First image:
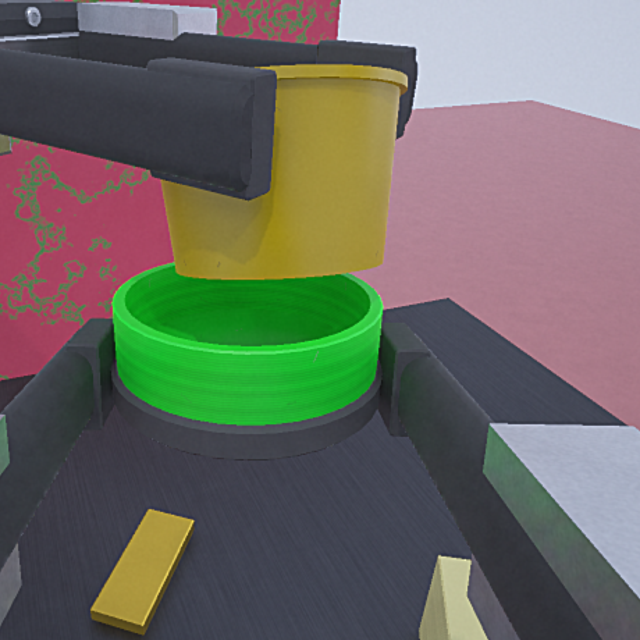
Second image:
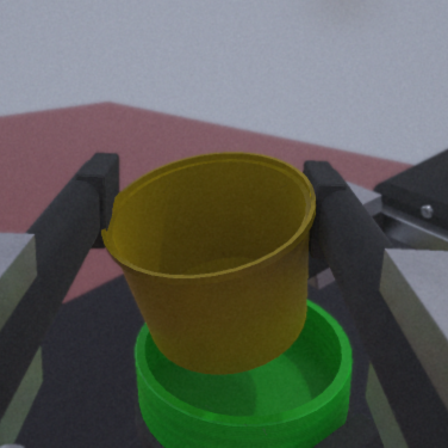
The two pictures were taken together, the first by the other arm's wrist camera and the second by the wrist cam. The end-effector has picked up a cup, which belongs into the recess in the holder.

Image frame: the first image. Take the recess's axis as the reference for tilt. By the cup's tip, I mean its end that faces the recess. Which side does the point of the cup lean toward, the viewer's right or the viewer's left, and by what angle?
The viewer's right, 4°
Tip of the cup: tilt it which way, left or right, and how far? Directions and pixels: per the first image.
4° to the left
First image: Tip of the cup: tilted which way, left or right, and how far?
4° to the right
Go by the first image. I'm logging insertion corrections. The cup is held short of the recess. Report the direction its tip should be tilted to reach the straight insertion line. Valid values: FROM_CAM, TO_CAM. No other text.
FROM_CAM
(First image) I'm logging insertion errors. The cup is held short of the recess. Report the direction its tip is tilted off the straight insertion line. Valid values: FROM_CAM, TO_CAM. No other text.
TO_CAM
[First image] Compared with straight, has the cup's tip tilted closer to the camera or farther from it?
Closer to the camera.
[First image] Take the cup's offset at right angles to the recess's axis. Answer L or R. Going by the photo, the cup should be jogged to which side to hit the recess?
L
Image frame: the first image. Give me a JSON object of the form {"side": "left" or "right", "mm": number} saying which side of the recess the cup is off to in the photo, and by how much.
{"side": "right", "mm": 6.9}
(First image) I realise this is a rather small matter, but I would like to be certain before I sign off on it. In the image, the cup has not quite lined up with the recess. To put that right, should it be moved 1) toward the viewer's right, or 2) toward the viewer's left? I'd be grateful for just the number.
2
